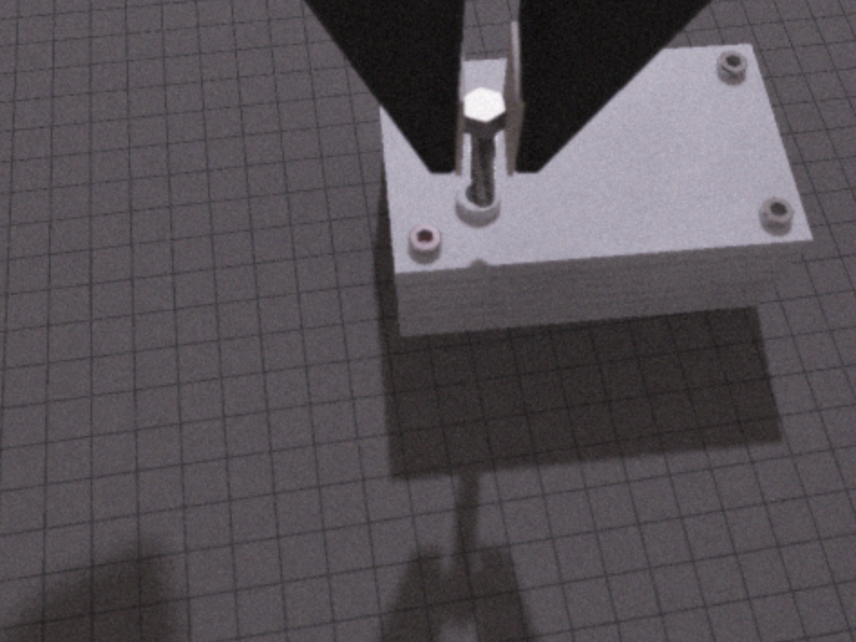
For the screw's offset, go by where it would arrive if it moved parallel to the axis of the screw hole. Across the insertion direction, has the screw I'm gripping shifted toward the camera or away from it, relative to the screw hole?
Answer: It has shifted toward the camera.
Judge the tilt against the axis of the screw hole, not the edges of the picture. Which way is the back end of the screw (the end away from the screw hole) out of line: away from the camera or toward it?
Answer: Away from the camera
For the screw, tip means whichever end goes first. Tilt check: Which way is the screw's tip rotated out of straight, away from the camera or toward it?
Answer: The tip is rotated 5° toward the camera.
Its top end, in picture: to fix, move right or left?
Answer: right
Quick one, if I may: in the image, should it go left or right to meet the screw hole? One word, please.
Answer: left
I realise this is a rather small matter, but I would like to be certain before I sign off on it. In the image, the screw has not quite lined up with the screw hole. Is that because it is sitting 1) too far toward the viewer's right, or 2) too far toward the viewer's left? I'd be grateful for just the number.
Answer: 1
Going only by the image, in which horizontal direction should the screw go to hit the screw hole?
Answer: Leftward
